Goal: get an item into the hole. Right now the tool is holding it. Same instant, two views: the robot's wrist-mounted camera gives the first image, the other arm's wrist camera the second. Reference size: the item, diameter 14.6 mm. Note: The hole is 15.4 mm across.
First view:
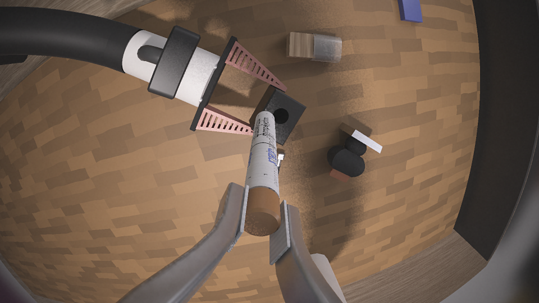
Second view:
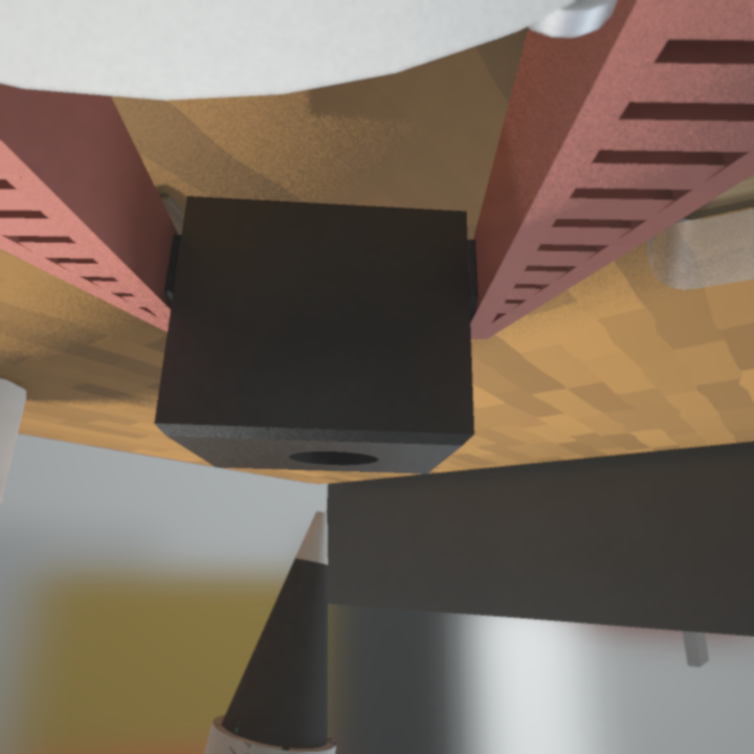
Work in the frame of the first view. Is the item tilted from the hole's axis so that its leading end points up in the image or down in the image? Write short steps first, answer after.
Leading end at (265, 110)
50 mm back along its center line: (264, 132)
If it were straight, that would be at (275, 125)
The difference has a component of 7.2 px down in the image
At about 1.45 px/mm, that's 7.2 / 1.45 = 5.0 mm
Its tail end leans asin(5.0 / 50) = 6° that way, so its leading end points up in the image
So: up
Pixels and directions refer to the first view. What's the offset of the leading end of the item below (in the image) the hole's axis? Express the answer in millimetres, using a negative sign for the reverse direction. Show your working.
Leading end at (265, 110), hole at (280, 116)
Gap along the axis ≈ 9.9 mm
Pushed straight in, it lands at (264, 108)
Its miss has a component of 8.3 px up in the image
Scale that way ≈ 1.05 px/mm
Offset = 8.3 / 1.05 = 7.9 mm
So: -7.9
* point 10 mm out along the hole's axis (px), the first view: (283, 118)
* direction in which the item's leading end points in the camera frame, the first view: [0.00, -0.46, 0.89]
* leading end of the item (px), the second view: (321, 512)
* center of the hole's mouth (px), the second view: (333, 458)
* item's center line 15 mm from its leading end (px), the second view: (295, 633)
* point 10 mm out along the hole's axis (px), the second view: (331, 519)
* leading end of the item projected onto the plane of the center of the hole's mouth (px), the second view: (325, 439)
